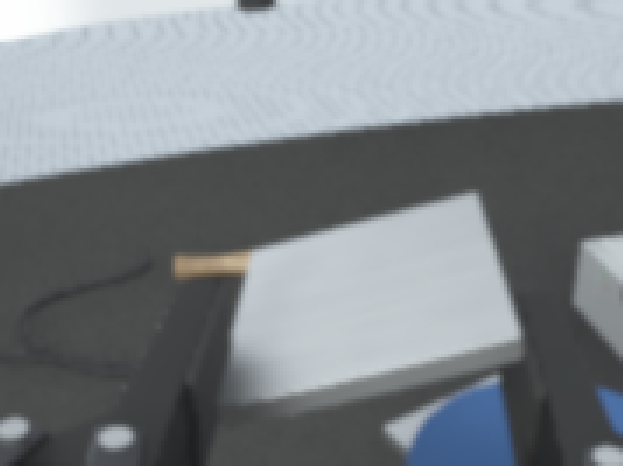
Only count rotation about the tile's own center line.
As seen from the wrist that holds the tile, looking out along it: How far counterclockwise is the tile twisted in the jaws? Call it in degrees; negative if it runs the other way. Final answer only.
17.9
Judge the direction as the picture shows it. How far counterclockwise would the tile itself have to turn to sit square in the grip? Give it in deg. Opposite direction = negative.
-17.9
